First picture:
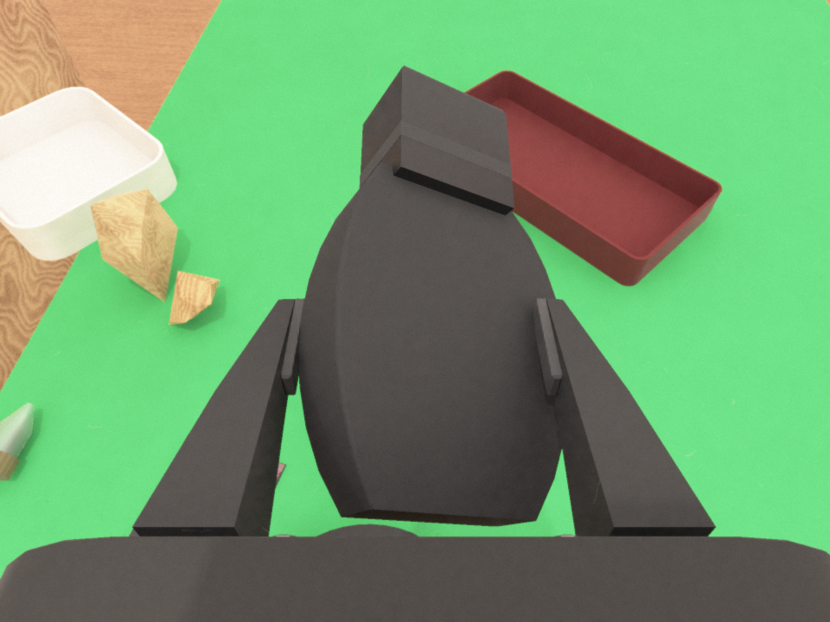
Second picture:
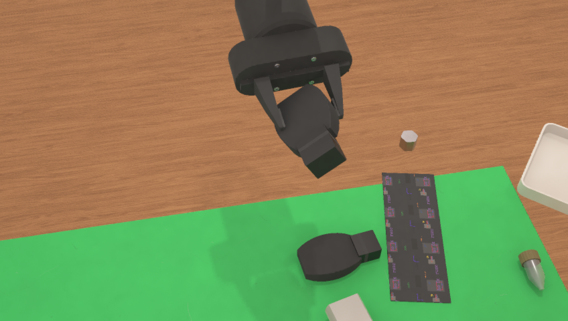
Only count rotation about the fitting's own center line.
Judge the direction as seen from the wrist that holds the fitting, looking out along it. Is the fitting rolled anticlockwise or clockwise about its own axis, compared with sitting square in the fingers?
clockwise
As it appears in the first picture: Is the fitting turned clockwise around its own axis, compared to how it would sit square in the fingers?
yes
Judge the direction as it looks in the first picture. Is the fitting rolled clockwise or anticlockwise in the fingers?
clockwise
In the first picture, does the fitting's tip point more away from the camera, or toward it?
away
